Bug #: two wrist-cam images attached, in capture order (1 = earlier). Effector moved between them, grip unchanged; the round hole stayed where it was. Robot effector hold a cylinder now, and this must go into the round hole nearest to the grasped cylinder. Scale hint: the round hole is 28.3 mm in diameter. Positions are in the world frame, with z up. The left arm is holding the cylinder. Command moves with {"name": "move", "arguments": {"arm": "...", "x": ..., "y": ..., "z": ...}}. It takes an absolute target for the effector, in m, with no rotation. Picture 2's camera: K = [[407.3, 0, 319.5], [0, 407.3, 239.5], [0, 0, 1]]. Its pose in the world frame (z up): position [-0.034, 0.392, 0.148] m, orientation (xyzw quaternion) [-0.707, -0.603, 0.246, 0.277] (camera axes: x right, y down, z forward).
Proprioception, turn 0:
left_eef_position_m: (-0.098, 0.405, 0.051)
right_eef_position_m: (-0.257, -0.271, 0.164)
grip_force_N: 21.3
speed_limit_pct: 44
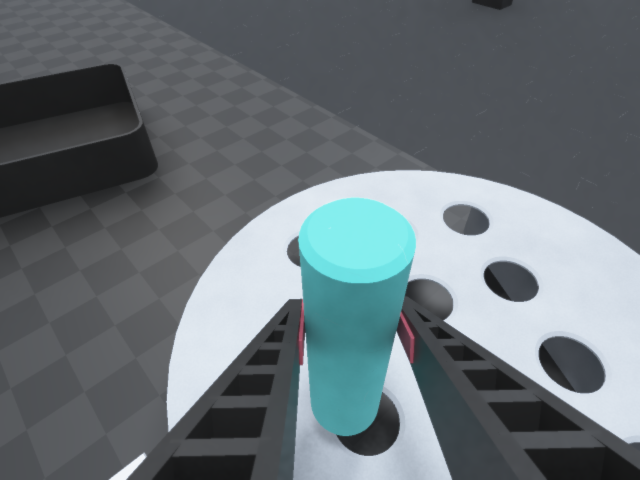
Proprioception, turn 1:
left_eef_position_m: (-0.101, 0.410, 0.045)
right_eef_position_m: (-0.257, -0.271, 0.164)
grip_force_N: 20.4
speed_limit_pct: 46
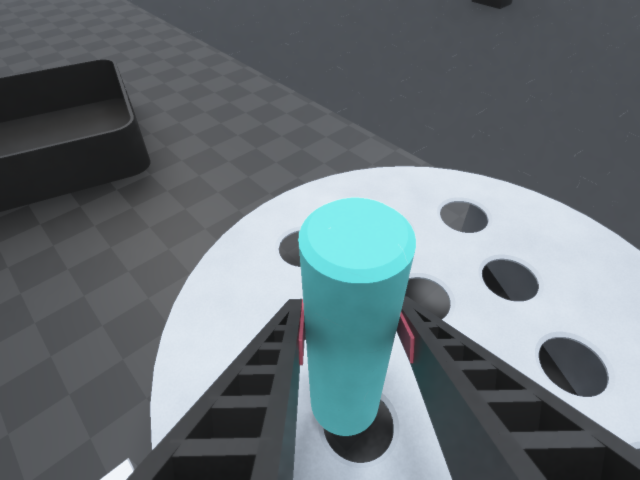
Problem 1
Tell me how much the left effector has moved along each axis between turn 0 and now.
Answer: (-0.003, 0.005, -0.006)
